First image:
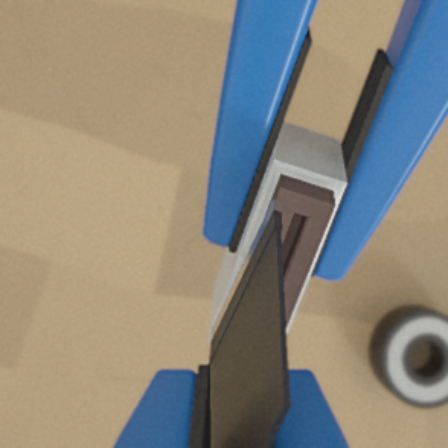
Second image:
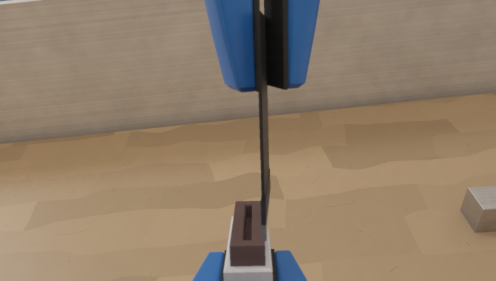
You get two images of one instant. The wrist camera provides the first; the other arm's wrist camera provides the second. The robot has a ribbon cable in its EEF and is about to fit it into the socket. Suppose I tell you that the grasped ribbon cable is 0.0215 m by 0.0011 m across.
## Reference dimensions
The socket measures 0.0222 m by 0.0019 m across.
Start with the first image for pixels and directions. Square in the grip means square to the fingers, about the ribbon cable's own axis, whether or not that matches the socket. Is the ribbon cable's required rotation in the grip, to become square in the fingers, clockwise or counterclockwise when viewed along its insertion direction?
Counterclockwise
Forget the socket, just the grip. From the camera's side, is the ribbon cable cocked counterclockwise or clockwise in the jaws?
clockwise
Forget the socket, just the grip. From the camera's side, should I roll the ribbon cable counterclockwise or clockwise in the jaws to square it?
counterclockwise
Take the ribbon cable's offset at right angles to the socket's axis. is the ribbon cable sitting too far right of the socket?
no
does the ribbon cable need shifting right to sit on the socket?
yes
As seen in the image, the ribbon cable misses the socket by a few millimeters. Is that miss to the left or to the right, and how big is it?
To the left, 4 mm
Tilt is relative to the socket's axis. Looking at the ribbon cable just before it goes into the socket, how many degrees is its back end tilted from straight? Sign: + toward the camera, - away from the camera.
+3°
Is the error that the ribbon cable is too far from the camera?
No
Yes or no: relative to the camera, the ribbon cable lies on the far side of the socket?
No
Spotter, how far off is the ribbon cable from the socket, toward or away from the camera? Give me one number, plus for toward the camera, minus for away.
+3 mm
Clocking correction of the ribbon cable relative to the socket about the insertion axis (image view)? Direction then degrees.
CCW 5 deg
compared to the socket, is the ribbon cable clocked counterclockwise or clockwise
clockwise
